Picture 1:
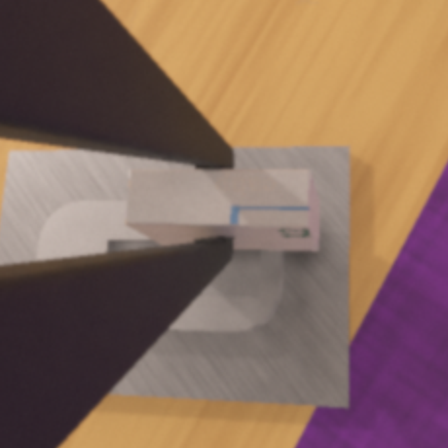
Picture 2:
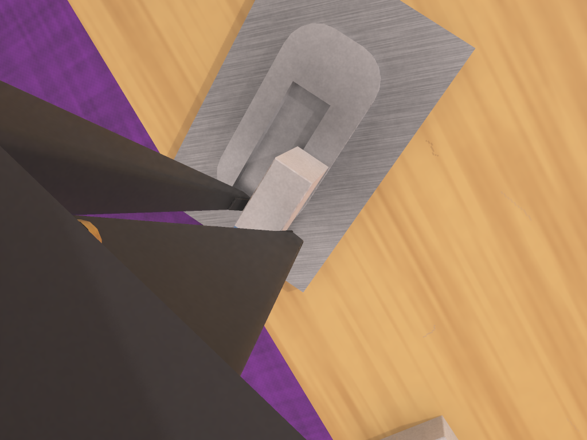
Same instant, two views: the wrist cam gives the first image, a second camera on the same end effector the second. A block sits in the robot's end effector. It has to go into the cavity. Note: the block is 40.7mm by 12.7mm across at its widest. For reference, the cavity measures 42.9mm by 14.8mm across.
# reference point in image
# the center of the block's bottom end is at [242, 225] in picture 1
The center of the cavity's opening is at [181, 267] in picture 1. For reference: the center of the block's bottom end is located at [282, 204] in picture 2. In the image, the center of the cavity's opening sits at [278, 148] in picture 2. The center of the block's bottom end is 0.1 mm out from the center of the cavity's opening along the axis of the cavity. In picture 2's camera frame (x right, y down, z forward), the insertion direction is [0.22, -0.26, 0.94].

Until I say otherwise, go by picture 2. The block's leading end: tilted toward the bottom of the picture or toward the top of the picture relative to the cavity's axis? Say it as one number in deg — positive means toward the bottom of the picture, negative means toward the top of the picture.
0
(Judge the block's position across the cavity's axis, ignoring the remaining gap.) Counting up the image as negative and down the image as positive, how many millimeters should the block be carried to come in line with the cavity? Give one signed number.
-19.7 mm
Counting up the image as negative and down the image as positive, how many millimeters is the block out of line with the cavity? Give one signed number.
+19.7 mm
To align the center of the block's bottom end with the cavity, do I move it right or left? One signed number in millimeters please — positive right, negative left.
-1.3
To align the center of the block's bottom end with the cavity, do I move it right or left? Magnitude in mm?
left, 1.3 mm
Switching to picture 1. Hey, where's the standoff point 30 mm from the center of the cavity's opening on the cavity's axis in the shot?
[142, 248]
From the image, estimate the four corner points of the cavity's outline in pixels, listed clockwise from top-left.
[107, 239], [261, 240], [259, 297], [102, 293]
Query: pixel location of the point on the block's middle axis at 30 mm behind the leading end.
[216, 198]
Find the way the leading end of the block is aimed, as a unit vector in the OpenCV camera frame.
[0.17, 0.23, 0.96]
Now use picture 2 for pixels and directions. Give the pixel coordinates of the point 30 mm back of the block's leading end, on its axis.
[258, 226]
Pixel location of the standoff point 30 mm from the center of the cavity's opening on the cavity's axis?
[253, 159]
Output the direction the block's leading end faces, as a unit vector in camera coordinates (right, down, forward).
[0.22, -0.26, 0.94]
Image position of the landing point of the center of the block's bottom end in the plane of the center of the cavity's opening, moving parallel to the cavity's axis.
[282, 204]
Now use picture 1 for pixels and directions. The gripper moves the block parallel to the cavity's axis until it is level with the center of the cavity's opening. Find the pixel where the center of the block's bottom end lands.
[242, 225]
